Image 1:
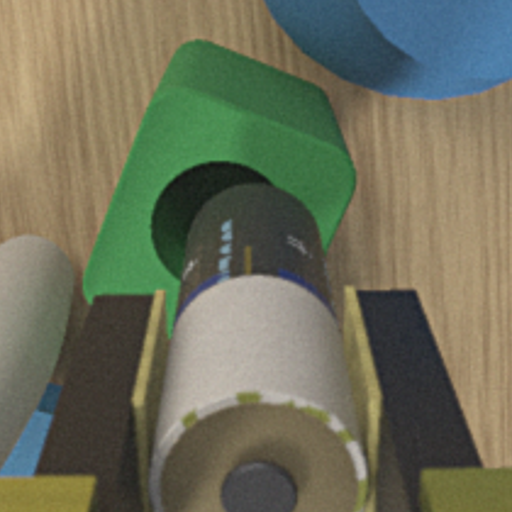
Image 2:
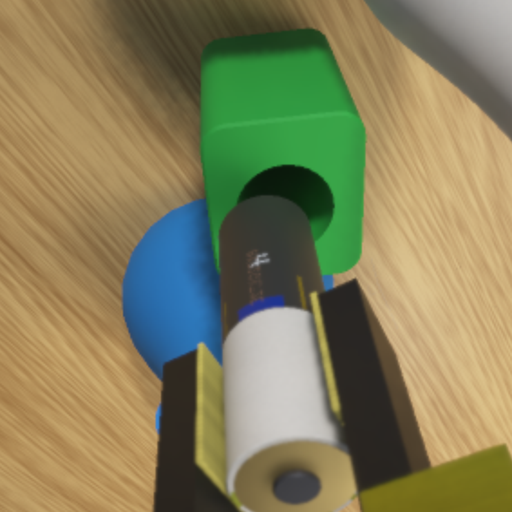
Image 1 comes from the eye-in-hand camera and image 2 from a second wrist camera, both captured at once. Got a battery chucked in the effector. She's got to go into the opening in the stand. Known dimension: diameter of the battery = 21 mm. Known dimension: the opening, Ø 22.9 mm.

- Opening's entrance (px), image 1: (220, 228)
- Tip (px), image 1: (254, 247)
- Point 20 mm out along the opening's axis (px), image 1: (216, 271)
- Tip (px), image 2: (264, 236)
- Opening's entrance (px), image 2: (284, 210)
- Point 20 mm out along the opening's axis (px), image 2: (293, 258)
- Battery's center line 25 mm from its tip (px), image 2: (273, 303)
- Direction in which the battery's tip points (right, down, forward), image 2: [-0.02, -0.67, 0.74]
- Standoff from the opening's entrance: 7.8 mm
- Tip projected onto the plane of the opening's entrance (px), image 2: (262, 219)
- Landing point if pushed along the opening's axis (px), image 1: (254, 231)
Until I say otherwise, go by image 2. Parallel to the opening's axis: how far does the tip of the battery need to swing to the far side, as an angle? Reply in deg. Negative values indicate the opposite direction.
0.0
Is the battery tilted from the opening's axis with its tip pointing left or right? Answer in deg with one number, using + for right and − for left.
0.0
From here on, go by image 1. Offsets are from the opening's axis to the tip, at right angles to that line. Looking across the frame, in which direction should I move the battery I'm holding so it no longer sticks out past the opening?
To the left.
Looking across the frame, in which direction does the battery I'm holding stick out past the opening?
To the right.
